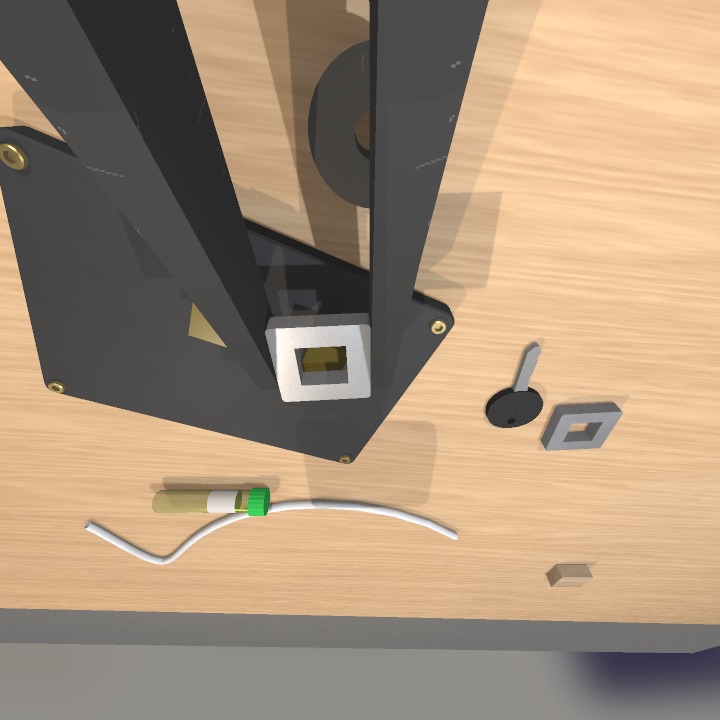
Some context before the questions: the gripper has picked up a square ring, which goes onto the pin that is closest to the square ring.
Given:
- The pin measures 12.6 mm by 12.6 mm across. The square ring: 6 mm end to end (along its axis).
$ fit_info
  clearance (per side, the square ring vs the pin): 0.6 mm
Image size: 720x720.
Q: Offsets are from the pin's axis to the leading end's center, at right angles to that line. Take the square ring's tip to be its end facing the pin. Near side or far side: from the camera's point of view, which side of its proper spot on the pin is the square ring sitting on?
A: Near side

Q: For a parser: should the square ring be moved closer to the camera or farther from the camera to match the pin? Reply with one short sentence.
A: It should be moved farther from the camera.

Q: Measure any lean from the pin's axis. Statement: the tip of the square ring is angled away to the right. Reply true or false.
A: false

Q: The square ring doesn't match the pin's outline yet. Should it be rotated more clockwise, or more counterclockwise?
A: It should be rotated more clockwise.

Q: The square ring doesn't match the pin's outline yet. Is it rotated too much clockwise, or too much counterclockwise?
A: It's rotated too much counterclockwise.
